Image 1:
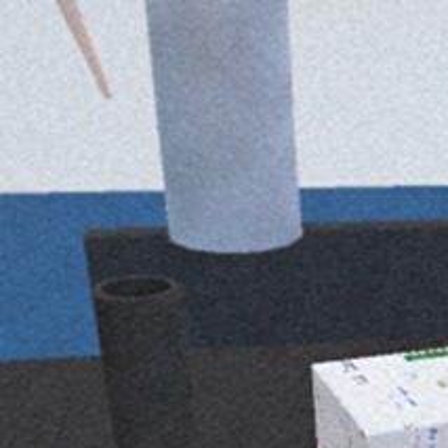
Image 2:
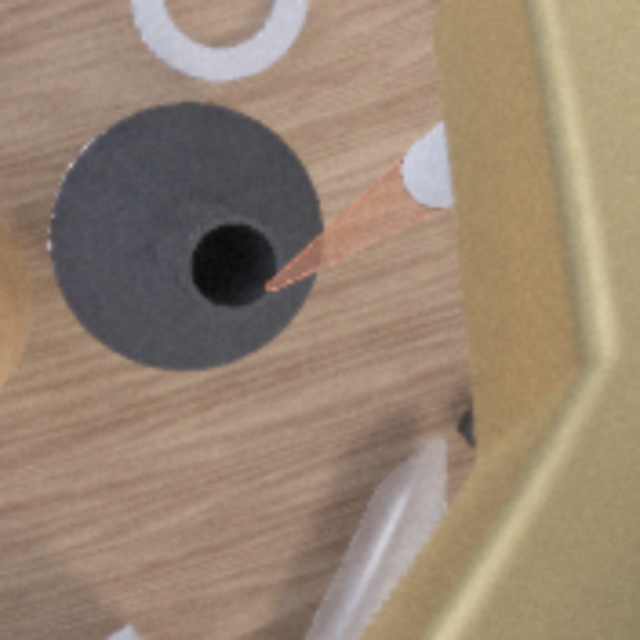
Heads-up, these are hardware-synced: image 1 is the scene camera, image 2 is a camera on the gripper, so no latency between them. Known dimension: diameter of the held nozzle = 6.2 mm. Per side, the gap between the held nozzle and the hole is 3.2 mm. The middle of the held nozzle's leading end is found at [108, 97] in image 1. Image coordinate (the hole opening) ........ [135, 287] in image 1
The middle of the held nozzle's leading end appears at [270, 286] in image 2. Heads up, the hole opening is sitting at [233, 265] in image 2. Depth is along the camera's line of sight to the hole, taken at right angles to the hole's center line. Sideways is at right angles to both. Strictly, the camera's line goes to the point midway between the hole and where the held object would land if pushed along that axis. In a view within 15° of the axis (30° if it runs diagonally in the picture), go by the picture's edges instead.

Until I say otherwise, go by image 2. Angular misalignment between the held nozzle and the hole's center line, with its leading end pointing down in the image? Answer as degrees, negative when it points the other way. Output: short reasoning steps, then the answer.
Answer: Leading end at [270, 286]
30 mm back along its center line: [359, 226]
If it were straight, that would be at [317, 314]
The difference has a component of 83.6 px up in the image
At about 9.98 px/mm, that's 83.6 / 9.98 = 8.4 mm
Its tail end leans asin(8.4 / 30) = 16° that way, so its leading end points down in the image
So: 16

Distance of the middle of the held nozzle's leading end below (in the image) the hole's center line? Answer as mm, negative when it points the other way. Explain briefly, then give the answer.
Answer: Leading end at [270, 286], hole at [233, 265]
Gap along the axis ≈ 35.1 mm
Pushed straight in, it lands at [234, 264]
Its miss has a component of 0.8 px up in the image
Scale that way ≈ 6.76 px/mm
Offset = 0.8 / 6.76 = 0.1 mm
So: -0.1

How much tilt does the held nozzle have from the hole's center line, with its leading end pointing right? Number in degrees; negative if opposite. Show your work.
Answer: Leading end at [270, 286]
30 mm back along its center line: [359, 226]
If it were straight, that would be at [317, 314]
The difference has a component of 46.4 px right
At about 9.98 px/mm, that's 46.4 / 9.98 = 4.6 mm
Its tail end leans asin(4.6 / 30) = 9° that way, so its leading end points left
So: -9

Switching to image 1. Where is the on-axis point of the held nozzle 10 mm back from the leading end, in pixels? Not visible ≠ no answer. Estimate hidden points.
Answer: [84, 43]

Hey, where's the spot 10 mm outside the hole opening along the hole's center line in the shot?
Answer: [128, 235]

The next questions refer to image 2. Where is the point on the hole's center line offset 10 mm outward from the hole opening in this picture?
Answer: [242, 271]

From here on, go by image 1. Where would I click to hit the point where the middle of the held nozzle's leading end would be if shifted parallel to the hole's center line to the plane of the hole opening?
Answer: [134, 287]

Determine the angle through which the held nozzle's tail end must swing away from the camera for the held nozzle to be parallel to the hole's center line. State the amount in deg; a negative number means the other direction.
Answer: 10

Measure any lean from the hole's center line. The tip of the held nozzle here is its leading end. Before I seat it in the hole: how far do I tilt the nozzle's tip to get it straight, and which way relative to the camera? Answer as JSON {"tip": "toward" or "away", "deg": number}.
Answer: {"tip": "toward", "deg": 10}
